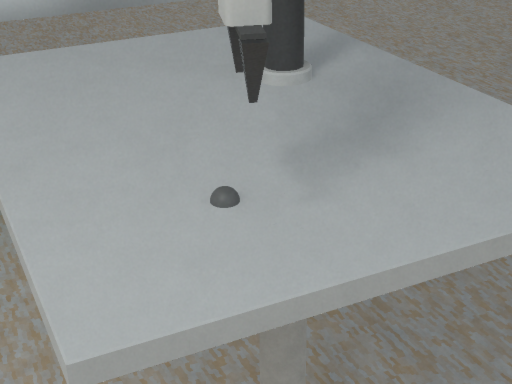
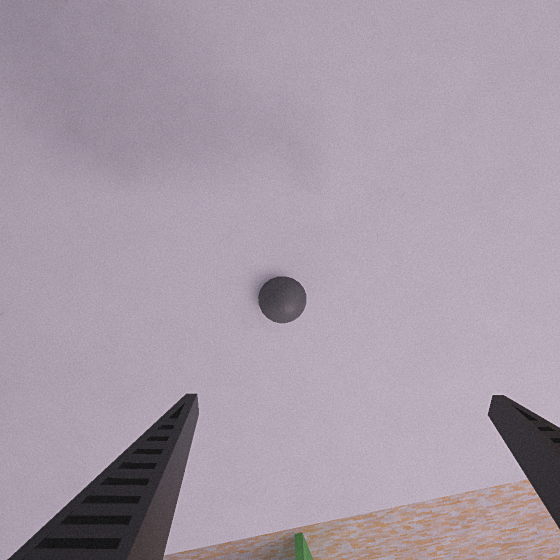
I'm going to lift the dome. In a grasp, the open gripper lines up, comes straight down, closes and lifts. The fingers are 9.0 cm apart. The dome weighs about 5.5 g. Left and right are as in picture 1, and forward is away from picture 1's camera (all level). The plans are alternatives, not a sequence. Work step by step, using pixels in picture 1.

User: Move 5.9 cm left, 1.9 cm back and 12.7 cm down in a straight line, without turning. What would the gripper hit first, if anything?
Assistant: Path of the gripper's tip: (245, 86) to (191, 210)
Height above the table: 13.4 cm to 0.7 cm
Nothing is in the way.
Answer: Nothing

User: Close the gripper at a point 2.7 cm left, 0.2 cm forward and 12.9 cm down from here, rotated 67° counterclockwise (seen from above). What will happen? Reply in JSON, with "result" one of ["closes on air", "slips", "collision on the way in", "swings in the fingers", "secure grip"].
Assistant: Open fingertips: (182, 198) and (263, 206)
Their height above the table: 0.5 cm
Way in: clear.
The fingers overlap it by 0.9 cm from their tips.
They meet a corner or a slope.
That's too steep for friction to hold.
Answer: {"result": "slips"}
